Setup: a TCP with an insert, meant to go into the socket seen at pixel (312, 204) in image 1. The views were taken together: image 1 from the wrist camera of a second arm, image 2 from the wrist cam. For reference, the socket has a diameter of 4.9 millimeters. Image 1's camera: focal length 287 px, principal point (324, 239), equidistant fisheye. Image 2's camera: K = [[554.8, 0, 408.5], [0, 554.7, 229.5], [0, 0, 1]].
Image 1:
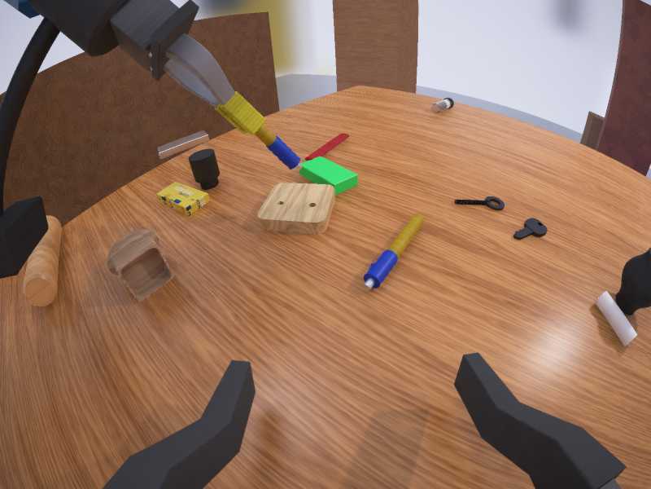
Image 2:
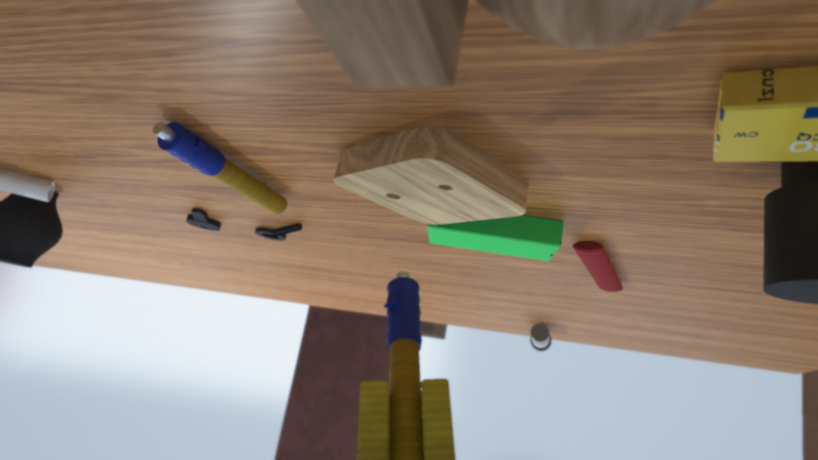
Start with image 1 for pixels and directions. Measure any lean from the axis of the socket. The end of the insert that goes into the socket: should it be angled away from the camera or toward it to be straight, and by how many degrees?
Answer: Toward the camera, 7°

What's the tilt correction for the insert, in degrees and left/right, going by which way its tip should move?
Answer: 34° left

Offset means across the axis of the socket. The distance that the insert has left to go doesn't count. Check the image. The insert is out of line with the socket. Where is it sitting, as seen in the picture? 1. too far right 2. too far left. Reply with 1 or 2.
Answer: 2

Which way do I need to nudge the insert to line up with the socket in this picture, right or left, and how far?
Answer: Right, 5.9 mm

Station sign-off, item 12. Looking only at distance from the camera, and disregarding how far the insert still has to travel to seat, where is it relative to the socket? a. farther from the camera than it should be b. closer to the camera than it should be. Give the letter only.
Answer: a
